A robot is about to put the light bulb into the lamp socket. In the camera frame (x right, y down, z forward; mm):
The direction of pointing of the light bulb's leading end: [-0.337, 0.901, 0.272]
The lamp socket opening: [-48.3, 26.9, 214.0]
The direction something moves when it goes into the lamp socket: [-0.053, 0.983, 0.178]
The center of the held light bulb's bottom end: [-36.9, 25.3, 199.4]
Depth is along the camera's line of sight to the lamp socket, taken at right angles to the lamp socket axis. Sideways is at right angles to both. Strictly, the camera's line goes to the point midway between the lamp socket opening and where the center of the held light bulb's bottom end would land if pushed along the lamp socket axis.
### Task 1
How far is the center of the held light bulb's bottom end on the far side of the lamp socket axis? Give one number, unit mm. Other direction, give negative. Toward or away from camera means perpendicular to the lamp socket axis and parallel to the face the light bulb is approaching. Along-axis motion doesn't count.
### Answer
-16.0

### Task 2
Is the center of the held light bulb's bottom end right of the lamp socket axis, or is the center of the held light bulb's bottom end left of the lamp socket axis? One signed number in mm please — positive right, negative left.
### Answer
8.2

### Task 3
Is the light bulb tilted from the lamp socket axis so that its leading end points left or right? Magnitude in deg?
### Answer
15° left

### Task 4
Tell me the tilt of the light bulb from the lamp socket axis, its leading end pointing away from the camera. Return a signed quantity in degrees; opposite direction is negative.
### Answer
10
